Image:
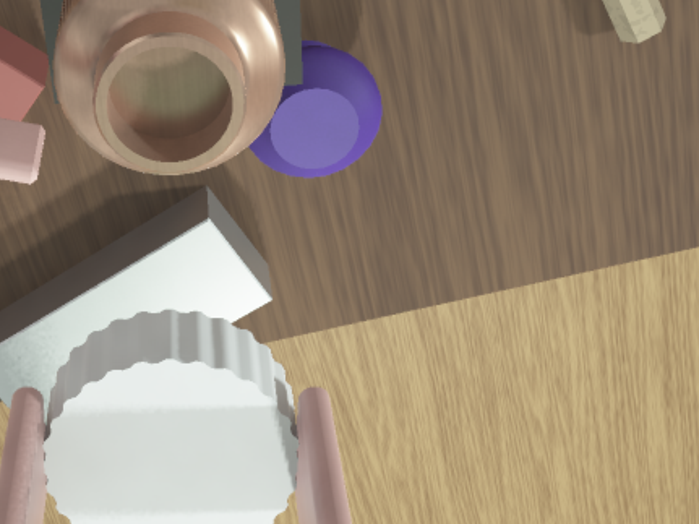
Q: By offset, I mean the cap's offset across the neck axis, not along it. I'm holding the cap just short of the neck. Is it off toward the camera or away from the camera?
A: It's off away from the camera.
